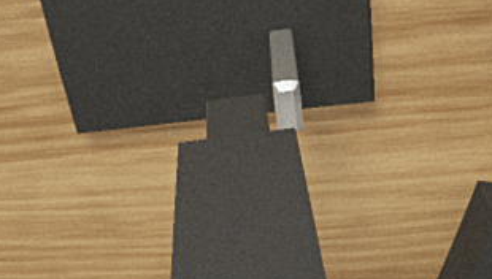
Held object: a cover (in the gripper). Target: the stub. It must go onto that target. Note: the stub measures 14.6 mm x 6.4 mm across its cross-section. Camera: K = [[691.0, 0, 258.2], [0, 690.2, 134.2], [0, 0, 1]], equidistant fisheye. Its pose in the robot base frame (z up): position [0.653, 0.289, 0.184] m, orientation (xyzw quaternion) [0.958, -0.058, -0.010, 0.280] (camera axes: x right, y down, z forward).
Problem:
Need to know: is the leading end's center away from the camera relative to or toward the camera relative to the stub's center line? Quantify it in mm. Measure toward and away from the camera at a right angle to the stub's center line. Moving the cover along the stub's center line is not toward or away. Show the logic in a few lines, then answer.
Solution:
Leading end at (241, 137), stub at (288, 110)
Gap along the axis ≈ 10.4 mm
Pushed straight on, it lands at (241, 113)
Its miss has a component of 1.1 px away from the camera
Scale that way ≈ 3.54 px/mm
Offset = 1.1 / 3.54 = 0.3 mm
Answer: 0.3 mm away

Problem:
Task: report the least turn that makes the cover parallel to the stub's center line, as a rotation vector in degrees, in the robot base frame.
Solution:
[0, -3, 0]

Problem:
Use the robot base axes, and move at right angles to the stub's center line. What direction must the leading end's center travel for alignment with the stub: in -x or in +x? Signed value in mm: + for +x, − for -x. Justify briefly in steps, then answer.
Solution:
Move right ≈ 11.5 mm, along [1.00, -0.08, 0.00]
Move away from the camera ≈ -0.3 mm, along [-0.08, -1.00, 0.00]
x: 11.5 × 1.0 + -0.3 × -0.08 = 11.5 mm
Answer: +11.5

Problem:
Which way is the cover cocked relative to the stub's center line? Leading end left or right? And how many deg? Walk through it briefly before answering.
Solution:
Leading end at (241, 137)
30 mm back along its center line: (247, 218)
If it were straight, that would be at (239, 220)
The difference has a component of 8.0 px right
At about 5.14 px/mm, that's 8.0 / 5.14 = 1.6 mm
Its back end leans asin(1.6 / 30) = 3° that way, so its leading end points left
Answer: 3 degrees left

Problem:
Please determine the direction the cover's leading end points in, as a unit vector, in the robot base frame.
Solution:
[-0.05, 0.00, -1.00]

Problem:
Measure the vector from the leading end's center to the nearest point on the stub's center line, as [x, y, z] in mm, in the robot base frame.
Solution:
[11.5, -0.6, 0.0]

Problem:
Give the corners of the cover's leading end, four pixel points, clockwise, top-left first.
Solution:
(205, 100), (264, 92), (274, 171), (219, 178)

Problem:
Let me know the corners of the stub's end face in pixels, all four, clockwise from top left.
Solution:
(278, 89), (294, 88), (299, 131), (283, 132)

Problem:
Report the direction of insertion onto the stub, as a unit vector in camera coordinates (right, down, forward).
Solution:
[-0.01, -0.54, 0.84]

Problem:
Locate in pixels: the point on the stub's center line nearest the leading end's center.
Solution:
(291, 133)

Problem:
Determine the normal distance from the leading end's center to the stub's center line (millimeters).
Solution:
11.5
